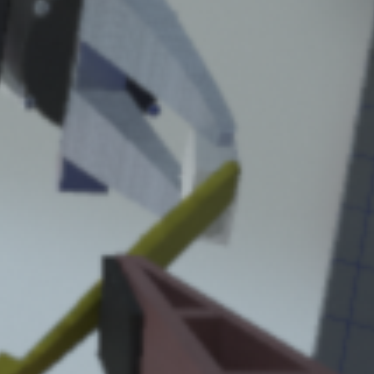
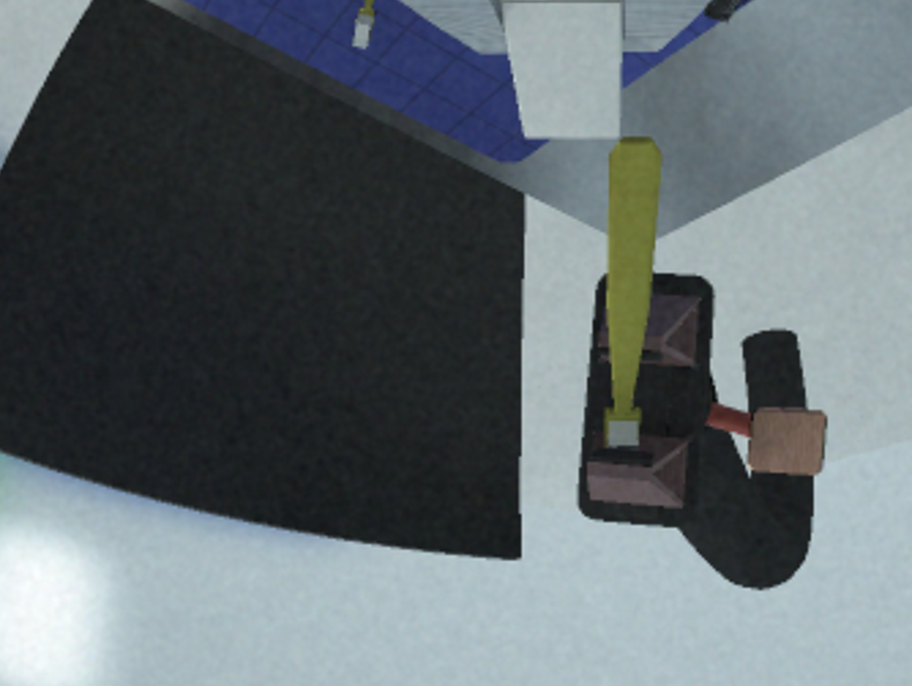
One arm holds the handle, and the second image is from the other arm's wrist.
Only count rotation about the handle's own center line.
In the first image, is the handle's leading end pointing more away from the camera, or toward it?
Away
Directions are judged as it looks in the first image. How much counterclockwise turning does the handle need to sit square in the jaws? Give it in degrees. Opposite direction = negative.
7.7
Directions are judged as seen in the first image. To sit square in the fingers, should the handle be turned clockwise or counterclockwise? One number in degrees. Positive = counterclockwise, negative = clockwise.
7.7
